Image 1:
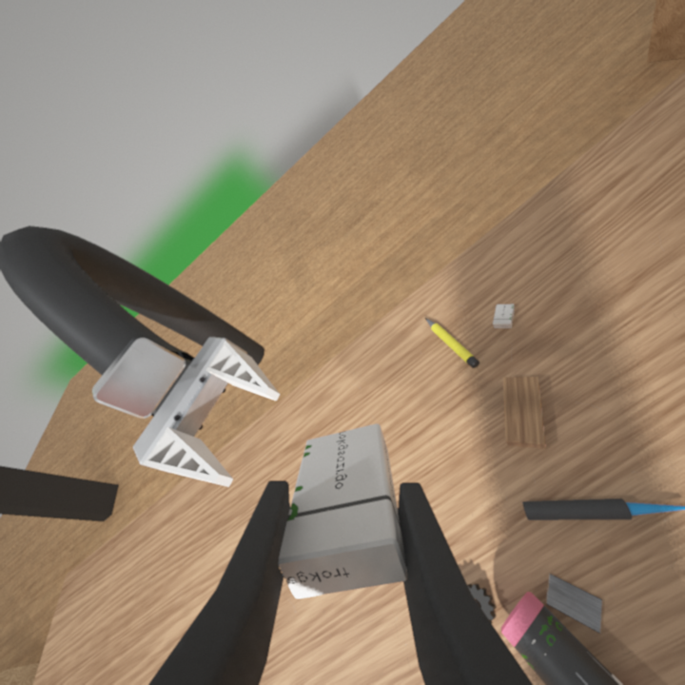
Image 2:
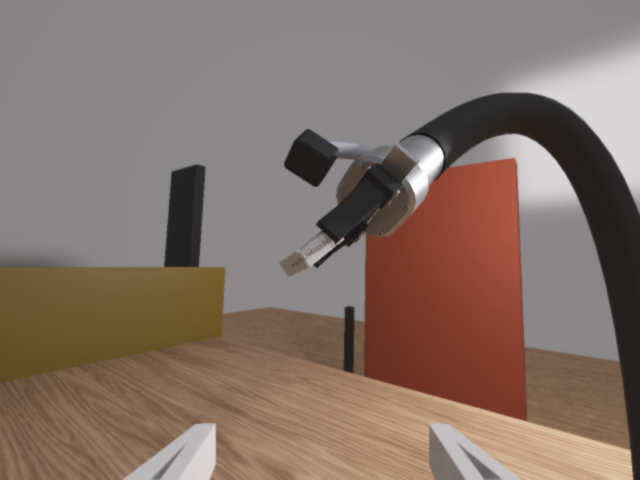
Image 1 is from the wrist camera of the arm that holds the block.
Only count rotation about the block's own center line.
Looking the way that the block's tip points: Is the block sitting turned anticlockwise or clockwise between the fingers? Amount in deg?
Anticlockwise, 18°
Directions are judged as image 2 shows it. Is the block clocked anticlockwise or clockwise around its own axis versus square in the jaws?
Clockwise
